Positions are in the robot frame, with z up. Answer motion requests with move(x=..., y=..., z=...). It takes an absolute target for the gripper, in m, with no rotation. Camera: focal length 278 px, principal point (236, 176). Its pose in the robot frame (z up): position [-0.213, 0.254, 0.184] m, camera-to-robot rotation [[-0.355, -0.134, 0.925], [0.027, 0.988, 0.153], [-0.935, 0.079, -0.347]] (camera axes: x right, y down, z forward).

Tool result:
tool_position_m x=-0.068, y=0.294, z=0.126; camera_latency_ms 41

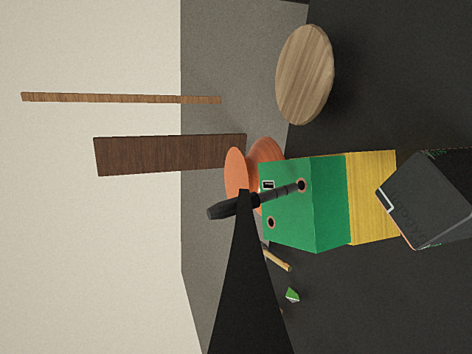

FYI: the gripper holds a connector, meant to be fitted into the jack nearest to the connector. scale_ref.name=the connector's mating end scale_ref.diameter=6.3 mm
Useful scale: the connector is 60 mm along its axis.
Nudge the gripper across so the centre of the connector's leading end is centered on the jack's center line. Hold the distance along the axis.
move(x=-0.067, y=0.293, z=0.126)
